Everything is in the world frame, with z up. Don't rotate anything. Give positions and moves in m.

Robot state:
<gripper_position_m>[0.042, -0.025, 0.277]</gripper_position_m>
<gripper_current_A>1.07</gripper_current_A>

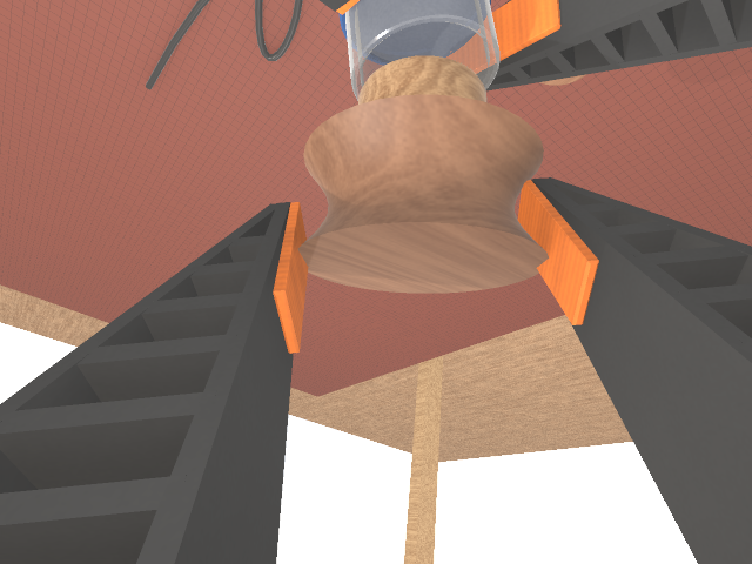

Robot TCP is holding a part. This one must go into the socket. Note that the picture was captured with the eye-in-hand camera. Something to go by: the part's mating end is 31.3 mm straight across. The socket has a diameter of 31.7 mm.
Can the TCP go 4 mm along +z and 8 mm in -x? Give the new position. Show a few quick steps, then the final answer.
Now at [0.042, -0.025, 0.277]
Move by [-0.008, 0.000, 0.004]
x: 0.042 - 0.008 = 0.034
y: -0.025 + 0.000 = -0.025
z: 0.277 + 0.004 = 0.281
=> [0.034, -0.025, 0.281]
